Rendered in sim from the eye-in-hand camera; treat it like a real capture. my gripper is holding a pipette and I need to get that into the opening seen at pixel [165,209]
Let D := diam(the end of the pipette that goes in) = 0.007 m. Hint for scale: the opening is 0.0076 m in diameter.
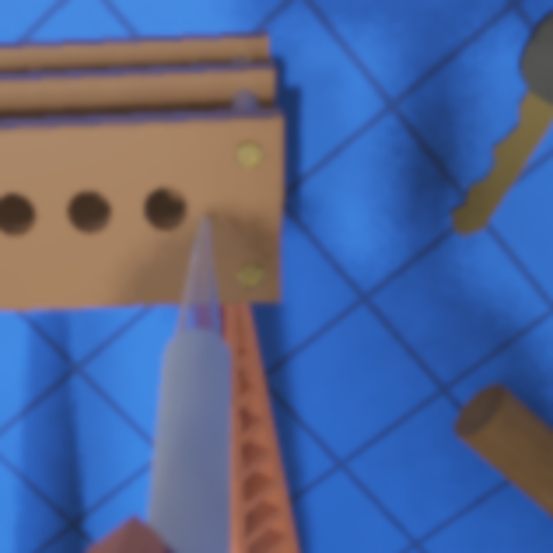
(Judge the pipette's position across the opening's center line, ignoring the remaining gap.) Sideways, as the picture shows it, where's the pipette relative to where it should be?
Too far right
